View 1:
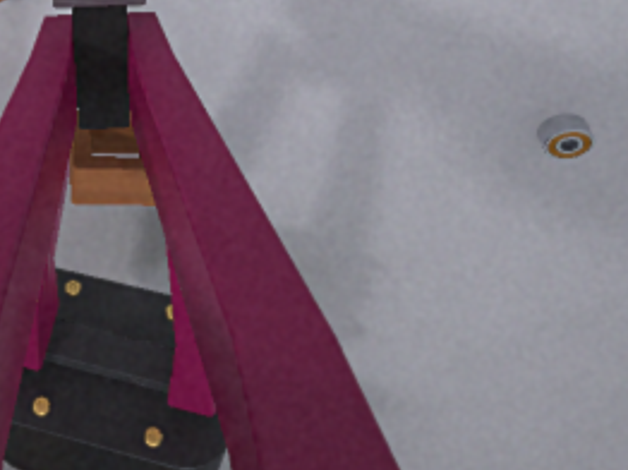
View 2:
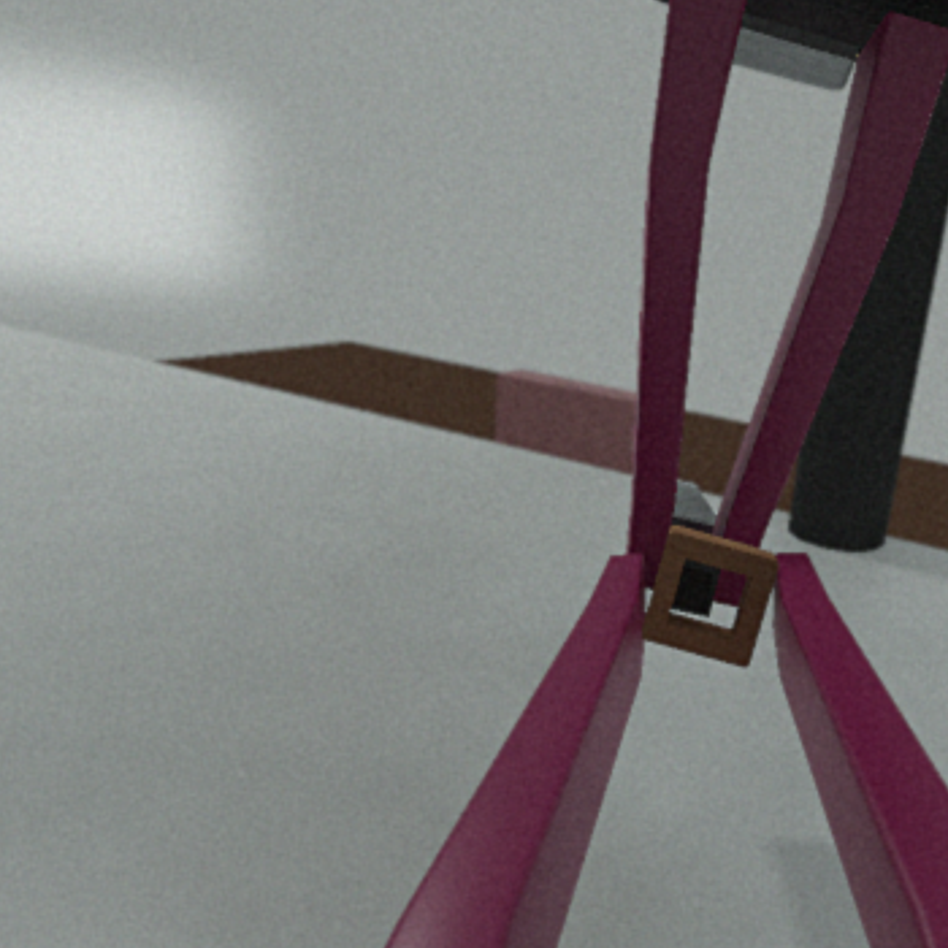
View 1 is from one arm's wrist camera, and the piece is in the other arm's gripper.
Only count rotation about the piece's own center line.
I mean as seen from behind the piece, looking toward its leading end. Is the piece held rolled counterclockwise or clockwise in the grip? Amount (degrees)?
Clockwise, 16°
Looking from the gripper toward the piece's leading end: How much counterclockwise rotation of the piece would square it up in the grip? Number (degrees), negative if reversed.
16
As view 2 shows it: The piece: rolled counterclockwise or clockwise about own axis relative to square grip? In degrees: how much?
Clockwise, 16°
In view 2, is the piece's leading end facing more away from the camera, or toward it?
Away
